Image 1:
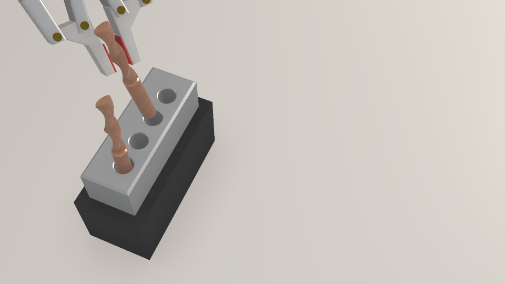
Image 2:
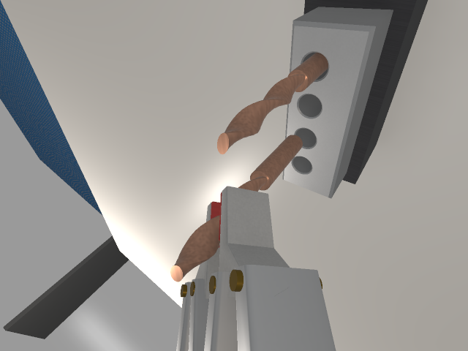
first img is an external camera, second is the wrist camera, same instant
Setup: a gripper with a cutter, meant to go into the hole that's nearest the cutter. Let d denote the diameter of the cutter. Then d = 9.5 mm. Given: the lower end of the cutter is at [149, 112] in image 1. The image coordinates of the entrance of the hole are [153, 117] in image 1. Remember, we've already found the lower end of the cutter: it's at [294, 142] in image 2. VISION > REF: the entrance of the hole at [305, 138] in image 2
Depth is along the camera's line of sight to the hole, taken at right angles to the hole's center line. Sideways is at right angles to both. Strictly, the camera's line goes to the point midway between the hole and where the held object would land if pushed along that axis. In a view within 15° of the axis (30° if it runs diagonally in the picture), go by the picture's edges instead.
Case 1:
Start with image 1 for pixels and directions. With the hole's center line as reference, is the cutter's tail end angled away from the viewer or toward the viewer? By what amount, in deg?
4° toward
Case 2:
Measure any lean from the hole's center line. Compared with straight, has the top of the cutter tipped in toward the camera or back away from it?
It has tipped 4 degrees in toward the camera.
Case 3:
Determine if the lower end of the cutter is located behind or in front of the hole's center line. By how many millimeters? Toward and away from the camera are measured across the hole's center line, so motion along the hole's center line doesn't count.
4 mm in front
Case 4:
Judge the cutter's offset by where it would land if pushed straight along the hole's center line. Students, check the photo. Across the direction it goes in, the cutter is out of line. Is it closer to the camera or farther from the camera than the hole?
Closer
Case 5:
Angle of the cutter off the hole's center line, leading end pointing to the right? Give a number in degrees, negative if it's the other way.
9
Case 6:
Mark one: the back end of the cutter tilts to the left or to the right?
left
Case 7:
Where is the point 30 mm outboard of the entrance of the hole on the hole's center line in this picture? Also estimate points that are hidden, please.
[147, 90]
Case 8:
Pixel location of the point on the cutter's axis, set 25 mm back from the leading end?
[138, 93]
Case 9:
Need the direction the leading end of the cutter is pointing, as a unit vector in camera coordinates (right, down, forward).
[0.11, 0.43, 0.90]
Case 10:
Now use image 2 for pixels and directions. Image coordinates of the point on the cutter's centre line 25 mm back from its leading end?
[275, 163]
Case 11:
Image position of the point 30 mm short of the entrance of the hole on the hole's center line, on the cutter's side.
[279, 168]
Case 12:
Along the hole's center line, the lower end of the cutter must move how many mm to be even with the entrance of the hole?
12 mm
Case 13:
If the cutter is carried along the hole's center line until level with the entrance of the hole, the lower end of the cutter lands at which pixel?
[304, 131]
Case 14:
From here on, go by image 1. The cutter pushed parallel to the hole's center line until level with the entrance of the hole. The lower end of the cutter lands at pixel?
[151, 122]
